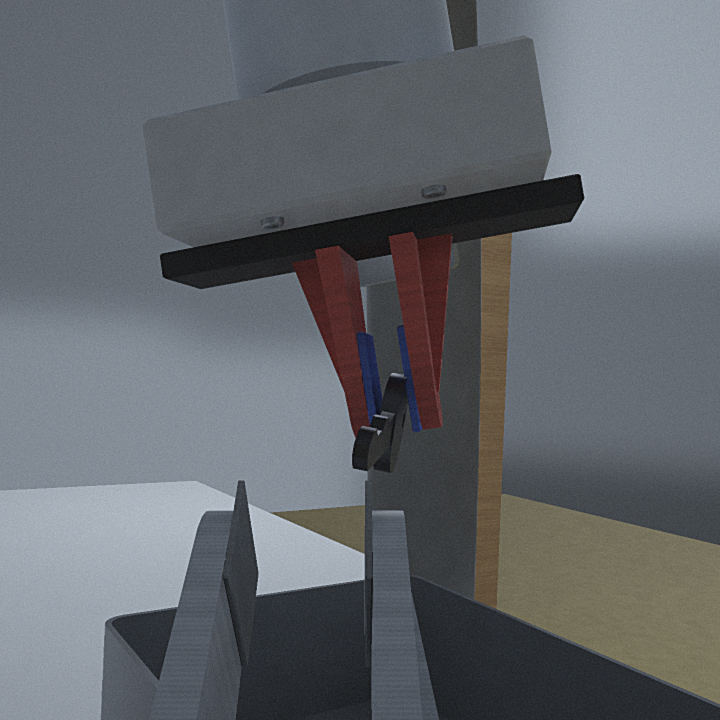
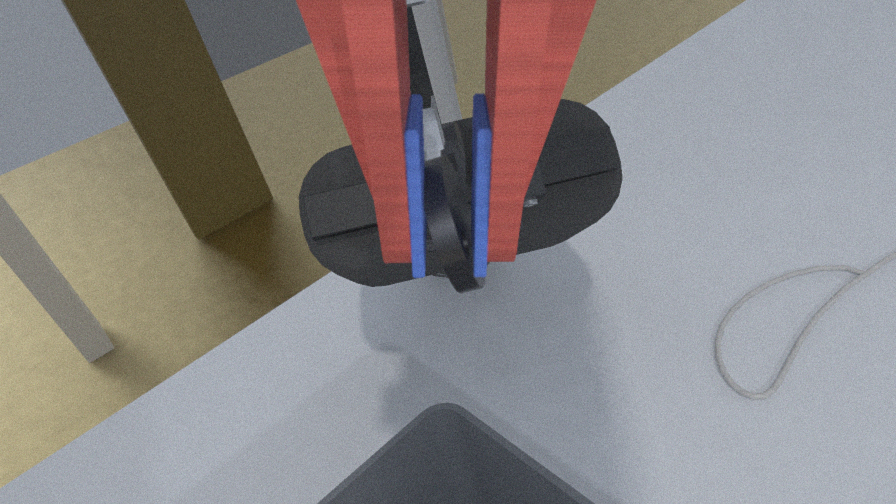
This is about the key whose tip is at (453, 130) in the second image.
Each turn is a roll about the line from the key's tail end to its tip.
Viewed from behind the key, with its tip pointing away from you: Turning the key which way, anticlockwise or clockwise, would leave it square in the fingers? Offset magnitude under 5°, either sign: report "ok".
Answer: Clockwise
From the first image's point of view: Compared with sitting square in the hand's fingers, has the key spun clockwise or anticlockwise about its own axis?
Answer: Clockwise
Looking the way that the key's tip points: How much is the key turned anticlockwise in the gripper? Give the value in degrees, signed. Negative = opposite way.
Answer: 19
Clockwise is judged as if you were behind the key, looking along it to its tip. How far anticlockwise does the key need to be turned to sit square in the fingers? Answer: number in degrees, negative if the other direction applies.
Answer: -19
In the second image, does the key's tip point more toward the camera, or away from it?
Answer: Away
